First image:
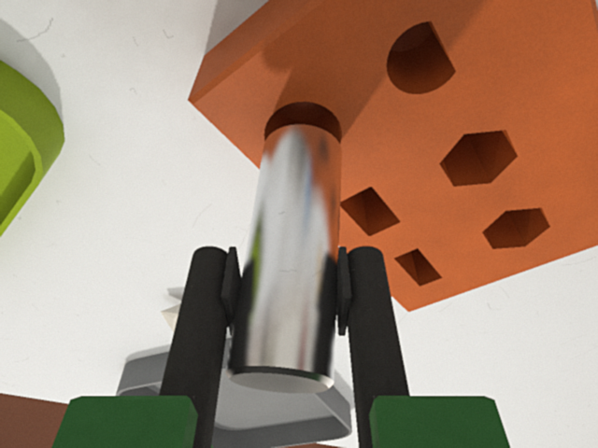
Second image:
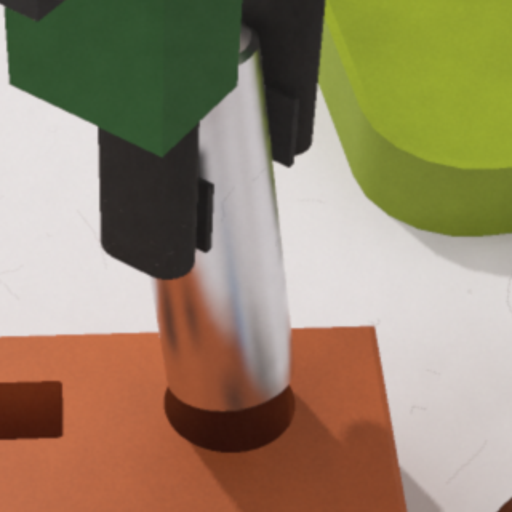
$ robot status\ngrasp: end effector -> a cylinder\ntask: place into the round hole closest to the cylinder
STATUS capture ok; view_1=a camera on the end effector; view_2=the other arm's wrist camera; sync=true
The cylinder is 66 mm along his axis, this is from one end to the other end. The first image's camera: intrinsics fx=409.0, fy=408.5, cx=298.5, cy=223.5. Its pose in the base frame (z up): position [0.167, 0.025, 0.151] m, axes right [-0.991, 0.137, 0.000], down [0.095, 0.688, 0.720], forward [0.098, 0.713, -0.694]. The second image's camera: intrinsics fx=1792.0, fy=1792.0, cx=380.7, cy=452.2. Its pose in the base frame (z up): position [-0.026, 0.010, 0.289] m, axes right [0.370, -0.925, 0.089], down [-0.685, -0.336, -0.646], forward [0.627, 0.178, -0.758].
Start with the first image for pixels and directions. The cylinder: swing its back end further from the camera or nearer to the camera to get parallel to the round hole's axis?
Nearer
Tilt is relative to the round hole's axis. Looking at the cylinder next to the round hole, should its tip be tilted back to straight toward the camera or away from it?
Its tip should be tilted back away from the camera.
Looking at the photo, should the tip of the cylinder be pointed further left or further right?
It should be pointed further left.
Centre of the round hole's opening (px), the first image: [303, 136]
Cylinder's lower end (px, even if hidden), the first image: [302, 150]
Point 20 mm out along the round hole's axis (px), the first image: [303, 178]
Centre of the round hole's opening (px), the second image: [229, 402]
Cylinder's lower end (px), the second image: [231, 375]
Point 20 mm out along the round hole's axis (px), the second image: [232, 326]
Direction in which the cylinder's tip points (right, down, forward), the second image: [0.06, 0.77, 0.63]
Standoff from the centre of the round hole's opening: 7.3 mm
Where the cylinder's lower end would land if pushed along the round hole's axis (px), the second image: [230, 403]
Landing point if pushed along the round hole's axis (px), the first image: [302, 136]
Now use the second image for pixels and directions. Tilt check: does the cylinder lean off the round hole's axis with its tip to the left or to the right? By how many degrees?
Right, 8 degrees
